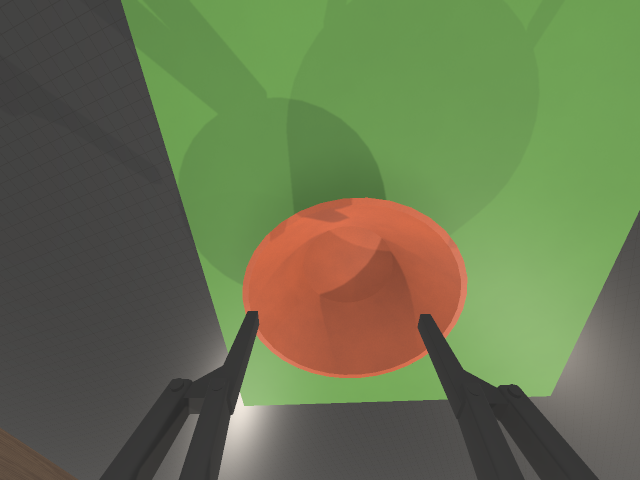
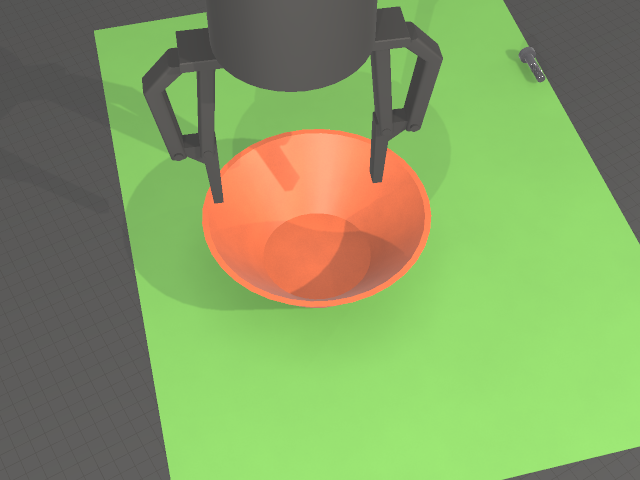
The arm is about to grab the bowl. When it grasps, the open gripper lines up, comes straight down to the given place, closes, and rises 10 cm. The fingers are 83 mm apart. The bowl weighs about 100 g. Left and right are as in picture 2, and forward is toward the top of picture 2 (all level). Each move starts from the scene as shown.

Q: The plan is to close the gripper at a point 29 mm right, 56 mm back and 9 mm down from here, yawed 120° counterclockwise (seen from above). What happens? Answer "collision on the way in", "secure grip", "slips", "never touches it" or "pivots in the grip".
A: never touches it

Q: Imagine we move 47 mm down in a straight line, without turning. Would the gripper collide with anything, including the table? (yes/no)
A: yes

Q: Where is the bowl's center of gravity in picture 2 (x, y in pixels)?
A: [316, 239]

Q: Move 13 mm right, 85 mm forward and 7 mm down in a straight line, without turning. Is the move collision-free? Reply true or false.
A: true

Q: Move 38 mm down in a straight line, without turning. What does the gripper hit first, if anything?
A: The bowl

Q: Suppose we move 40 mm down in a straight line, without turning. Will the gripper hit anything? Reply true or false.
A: true
